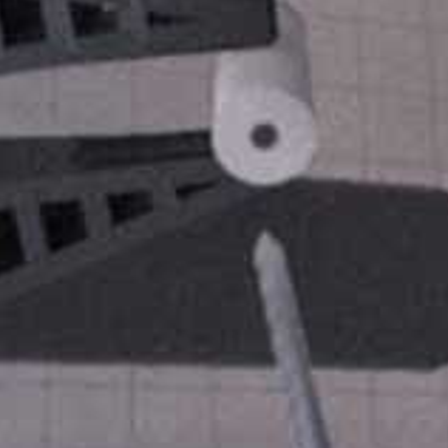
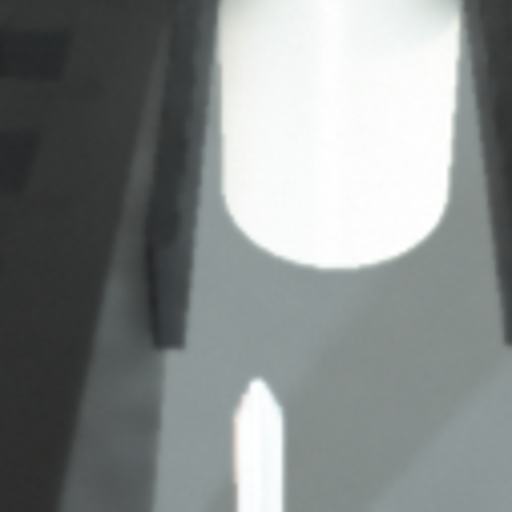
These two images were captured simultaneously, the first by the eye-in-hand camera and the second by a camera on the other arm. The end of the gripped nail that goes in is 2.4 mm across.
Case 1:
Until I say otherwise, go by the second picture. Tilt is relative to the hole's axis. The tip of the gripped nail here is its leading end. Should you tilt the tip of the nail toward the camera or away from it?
away
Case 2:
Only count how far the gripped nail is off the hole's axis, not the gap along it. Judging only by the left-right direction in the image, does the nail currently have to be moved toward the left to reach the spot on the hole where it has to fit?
No
